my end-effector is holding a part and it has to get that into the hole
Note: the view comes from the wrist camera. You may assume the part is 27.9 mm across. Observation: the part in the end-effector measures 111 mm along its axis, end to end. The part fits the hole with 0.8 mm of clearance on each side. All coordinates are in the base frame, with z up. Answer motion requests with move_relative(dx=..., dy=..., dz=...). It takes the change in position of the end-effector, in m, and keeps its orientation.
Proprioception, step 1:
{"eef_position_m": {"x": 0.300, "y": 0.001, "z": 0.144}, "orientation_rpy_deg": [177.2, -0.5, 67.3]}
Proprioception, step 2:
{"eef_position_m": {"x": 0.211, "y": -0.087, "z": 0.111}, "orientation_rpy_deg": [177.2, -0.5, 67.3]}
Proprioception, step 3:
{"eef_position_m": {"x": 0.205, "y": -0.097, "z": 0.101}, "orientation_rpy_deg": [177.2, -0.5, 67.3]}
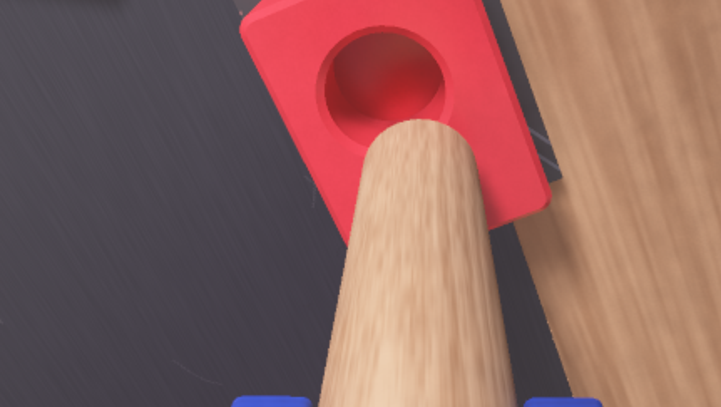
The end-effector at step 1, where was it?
{"x": 0.300, "y": 0.001, "z": 0.144}

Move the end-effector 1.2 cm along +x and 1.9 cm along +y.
move_relative(dx=0.012, dy=0.019, dz=0.000)
